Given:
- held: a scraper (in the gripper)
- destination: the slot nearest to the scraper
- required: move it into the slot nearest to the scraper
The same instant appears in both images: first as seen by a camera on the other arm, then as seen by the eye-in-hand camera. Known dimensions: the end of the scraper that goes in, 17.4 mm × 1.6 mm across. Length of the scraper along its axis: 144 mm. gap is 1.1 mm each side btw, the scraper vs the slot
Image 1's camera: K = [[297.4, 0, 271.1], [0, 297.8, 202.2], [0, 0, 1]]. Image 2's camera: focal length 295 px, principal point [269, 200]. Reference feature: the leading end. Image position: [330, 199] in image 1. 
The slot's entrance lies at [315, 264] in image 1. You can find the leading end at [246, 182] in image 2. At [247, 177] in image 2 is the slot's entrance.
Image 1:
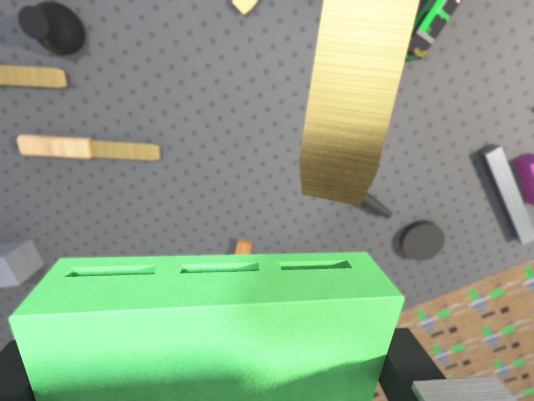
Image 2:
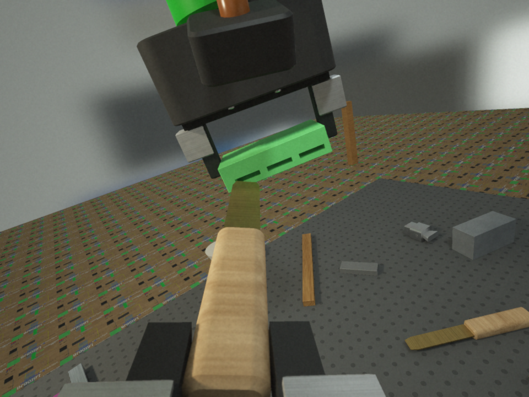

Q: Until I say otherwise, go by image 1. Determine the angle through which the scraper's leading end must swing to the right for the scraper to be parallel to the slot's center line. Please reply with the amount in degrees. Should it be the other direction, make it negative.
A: 2

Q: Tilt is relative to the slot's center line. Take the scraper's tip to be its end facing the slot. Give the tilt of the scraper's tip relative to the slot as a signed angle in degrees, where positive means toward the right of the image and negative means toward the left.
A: -2°

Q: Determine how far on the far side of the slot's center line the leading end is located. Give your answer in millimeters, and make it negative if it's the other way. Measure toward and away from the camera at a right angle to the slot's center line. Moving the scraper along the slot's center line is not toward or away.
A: -2

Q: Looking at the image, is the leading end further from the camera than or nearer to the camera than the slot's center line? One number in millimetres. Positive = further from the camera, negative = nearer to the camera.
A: -2

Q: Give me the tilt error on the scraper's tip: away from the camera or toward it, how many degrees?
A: Toward the camera, 4°

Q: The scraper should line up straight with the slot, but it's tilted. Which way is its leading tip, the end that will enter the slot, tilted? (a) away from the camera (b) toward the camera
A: b

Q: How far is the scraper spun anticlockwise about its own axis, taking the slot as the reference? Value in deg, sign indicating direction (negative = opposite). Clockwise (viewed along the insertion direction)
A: -26

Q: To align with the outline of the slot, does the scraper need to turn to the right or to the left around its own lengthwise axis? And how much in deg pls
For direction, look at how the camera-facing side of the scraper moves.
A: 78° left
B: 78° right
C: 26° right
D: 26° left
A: C
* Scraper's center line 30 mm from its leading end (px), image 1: [357, 61]
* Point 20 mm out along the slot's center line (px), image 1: [327, 196]
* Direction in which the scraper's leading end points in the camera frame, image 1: [-0.12, 0.94, 0.32]
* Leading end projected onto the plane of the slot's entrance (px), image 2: [246, 174]
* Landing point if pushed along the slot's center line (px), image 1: [318, 270]

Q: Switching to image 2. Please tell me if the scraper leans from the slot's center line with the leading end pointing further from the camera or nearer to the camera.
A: Nearer

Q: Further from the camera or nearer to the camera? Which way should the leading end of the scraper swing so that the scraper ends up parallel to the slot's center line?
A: Further
